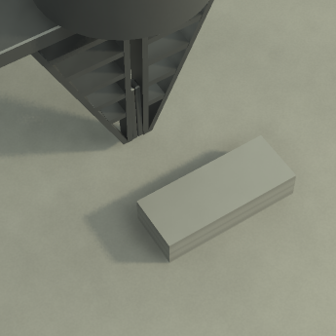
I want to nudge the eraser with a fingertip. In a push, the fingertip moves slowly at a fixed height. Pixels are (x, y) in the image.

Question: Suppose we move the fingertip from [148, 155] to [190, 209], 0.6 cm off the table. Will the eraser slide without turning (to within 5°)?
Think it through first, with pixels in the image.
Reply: In the image, it goes mostly down.
The center of mass is at [216, 197].
The push's line passes left of the center of mass.
Pushing down, left of the center of mass, turns it counterclockwise.
Answer: No.
